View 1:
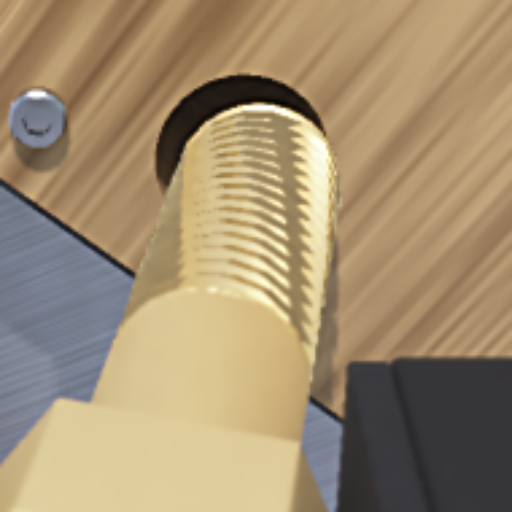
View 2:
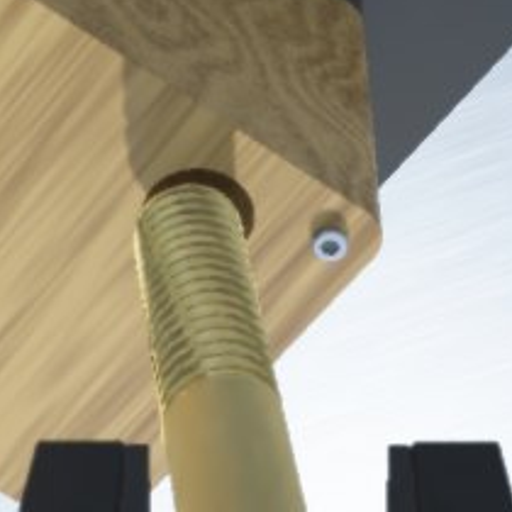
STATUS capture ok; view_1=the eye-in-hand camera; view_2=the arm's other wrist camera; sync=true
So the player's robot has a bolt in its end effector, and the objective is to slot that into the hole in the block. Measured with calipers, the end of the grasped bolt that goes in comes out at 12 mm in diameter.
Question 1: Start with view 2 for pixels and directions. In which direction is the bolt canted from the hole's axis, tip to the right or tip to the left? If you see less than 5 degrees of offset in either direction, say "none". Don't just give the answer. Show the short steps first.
Tip at (186, 226)
30 mm back along its center line: (222, 417)
If it were straight, that would be at (172, 421)
The difference has a component of 49.5 px to the right
At about 10.57 px/mm, that's 49.5 / 10.57 = 4.7 mm
Its rear end leans asin(4.7 / 30) = 9° that way, so its tip points to the left
=> Left
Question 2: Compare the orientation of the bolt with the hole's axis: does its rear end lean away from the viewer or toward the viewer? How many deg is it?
1 degree toward
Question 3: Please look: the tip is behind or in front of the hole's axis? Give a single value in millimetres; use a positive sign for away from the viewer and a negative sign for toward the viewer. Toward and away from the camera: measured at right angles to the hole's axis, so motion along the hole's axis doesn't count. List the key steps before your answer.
View 2: tip at (186, 226), hole at (198, 216)
View 1: tip at (260, 181), hole at (241, 160)
Let g be the gap along the axis, d the offset away from view 2's camera, and s the offset to the right in view 2
s ≈ -1.2 mm
In view 2 it looks 1.2 mm out along the axis: 0.59 g + 0.81 d = 1.2
In view 1 it looks 1.6 mm out along the axis: 0.36 g - 0.91 d - 0.22 s = 1.6
Solving: g = 2.6 mm, d = -0.4 mm
=> -0.4
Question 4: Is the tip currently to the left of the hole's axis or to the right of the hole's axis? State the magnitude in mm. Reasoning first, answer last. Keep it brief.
Tip at (186, 226), hole at (198, 216)
Gap along the axis ≈ 2.7 mm
Pushed straight in, it lands at (187, 212)
Its miss has a component of 11.2 px to the left
Scale that way ≈ 8.99 px/mm
Offset = 11.2 / 8.99 = 1.2 mm
=> 1.2 mm left
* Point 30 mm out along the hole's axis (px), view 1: (268, 346)
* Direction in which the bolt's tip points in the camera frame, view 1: [0.16, -0.55, 0.82]
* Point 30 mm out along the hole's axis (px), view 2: (187, 406)
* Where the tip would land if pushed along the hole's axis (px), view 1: (258, 167)
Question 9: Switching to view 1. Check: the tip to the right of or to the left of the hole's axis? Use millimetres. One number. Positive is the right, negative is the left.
1.1
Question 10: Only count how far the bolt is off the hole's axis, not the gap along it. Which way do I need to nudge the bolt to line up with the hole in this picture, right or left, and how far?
Left, 1.1 mm
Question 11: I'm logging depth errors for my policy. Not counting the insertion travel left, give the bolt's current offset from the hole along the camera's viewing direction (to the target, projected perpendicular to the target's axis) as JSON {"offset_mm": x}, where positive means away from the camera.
{"offset_mm": 0.8}
